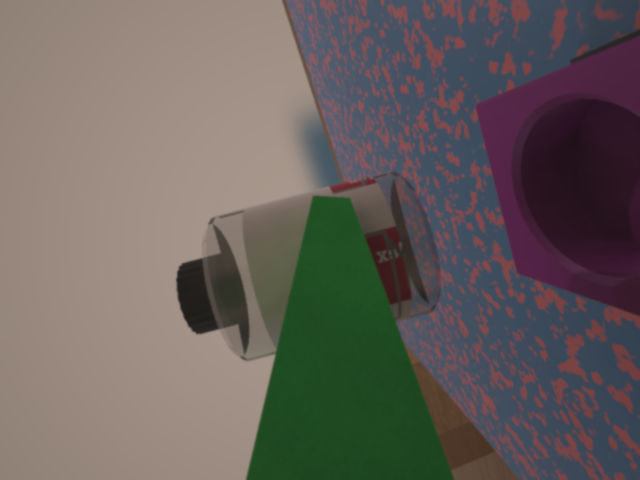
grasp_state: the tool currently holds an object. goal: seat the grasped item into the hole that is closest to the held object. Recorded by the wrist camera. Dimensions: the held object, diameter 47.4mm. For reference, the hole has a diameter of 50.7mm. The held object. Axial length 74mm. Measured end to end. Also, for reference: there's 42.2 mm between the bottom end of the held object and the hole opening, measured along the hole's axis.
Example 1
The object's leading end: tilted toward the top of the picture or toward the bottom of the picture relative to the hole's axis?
Down
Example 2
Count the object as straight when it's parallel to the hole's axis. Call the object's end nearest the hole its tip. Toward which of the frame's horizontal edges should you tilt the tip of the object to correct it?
Toward the top edge
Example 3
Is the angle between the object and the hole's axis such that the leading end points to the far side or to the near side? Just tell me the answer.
Near side
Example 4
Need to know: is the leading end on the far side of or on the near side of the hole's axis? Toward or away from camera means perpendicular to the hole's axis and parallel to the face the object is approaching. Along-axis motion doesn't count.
Far side
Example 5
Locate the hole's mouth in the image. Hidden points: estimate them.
(578, 194)
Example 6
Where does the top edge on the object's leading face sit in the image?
(394, 178)
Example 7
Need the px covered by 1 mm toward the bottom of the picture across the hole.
3.6
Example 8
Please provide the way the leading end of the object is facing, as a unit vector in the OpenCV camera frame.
[0.97, -0.25, 0.02]
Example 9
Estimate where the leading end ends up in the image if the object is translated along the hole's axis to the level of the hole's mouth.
(527, 197)
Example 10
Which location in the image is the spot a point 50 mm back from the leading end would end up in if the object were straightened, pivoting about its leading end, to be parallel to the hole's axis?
(267, 293)
